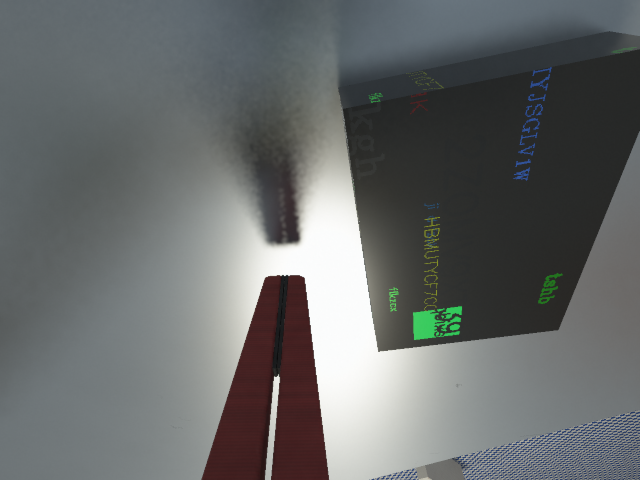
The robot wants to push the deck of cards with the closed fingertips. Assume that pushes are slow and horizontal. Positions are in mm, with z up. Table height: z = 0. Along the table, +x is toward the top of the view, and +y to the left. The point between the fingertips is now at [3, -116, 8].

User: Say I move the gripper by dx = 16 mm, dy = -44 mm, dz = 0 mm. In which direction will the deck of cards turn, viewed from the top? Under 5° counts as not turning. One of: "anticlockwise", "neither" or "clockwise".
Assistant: neither
